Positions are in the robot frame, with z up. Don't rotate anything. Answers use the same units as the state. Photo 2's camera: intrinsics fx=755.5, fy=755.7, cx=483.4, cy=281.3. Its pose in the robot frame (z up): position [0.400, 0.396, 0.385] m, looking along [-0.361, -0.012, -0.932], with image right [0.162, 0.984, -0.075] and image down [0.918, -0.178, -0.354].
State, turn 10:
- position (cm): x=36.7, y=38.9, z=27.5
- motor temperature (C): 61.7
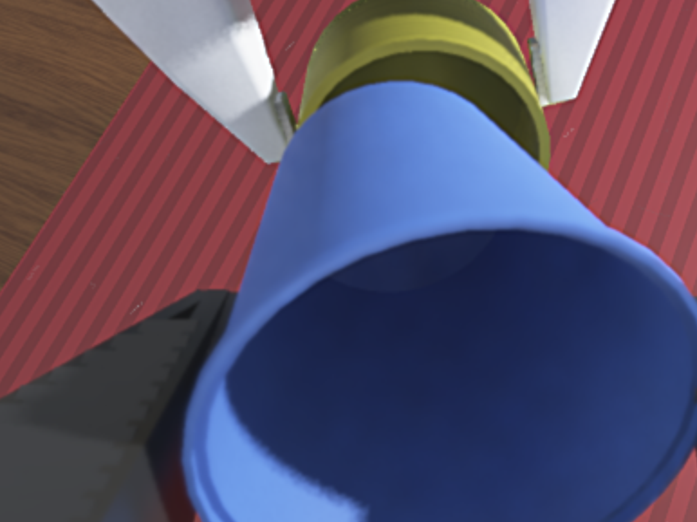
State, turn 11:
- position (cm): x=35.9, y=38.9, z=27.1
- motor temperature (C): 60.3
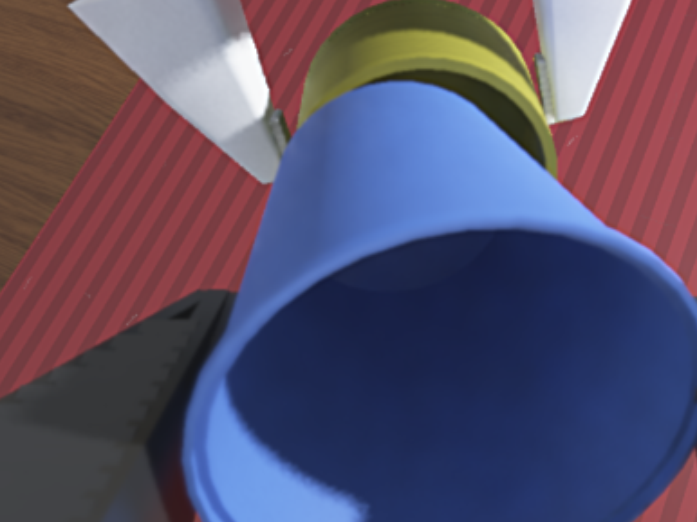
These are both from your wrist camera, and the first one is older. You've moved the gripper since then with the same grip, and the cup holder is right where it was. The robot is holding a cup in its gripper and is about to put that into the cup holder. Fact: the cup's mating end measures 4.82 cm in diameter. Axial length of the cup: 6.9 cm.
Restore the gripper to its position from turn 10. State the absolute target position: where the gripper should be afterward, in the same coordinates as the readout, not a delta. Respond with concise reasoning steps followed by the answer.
Now at x=35.9, y=38.9, z=27.1
Move by x=0.8, y=0.0, z=0.4
x: 35.9 + 0.8 = 36.7
y: 38.9 + 0.0 = 38.9
z: 27.1 + 0.4 = 27.5
=> x=36.7, y=38.9, z=27.5

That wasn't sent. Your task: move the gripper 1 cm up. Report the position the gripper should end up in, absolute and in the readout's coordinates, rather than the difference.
x=35.9, y=38.9, z=28.1
